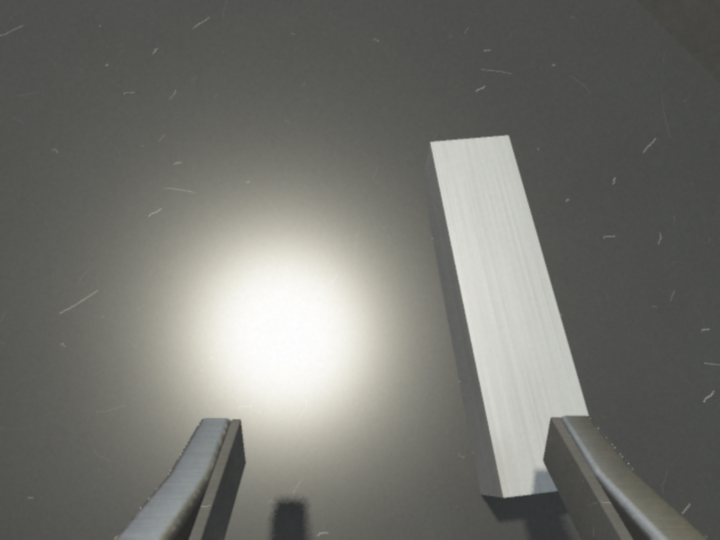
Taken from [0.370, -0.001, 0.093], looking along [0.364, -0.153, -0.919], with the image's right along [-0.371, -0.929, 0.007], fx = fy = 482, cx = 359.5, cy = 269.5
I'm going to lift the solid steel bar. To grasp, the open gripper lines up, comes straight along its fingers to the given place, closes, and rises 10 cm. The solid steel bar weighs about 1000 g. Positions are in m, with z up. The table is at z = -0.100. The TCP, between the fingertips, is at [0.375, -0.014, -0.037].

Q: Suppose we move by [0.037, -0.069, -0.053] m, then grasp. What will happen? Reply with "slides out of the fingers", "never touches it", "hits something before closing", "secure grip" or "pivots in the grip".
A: secure grip
